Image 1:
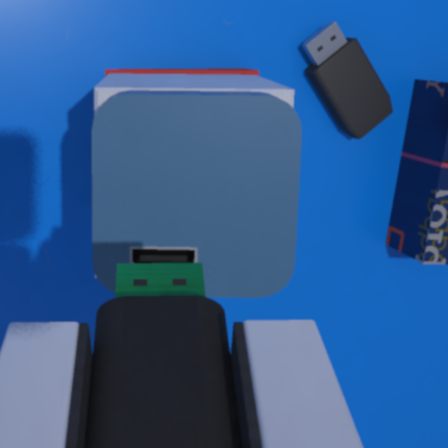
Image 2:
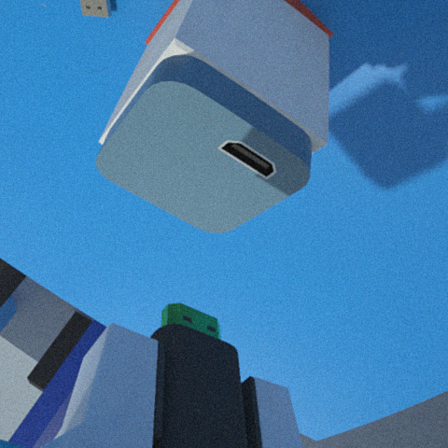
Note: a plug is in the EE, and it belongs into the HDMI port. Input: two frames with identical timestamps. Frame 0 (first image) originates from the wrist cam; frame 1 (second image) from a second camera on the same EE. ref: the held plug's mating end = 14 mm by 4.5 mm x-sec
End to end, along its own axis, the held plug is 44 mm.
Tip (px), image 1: (159, 271)
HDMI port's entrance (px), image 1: (163, 259)
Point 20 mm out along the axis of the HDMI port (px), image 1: (165, 296)
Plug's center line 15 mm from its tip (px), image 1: (161, 350)
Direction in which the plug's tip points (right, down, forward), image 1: [0.02, -0.58, 0.81]
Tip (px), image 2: (193, 315)
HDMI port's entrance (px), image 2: (250, 158)
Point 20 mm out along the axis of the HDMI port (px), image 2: (236, 225)
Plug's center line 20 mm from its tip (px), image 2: (195, 389)
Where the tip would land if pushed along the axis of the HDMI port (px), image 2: (225, 183)
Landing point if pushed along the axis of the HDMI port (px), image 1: (157, 206)
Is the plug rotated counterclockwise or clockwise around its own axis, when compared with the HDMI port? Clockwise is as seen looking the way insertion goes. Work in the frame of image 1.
Counterclockwise
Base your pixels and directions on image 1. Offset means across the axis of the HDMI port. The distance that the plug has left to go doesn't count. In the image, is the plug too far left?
Yes
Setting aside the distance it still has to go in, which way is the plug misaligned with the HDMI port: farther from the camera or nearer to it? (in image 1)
Nearer
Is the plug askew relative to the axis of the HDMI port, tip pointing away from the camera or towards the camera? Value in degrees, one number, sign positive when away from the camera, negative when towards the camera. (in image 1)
-26
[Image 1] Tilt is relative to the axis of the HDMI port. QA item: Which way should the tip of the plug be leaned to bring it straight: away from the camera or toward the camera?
The tip should be leaned 26° away from the camera.
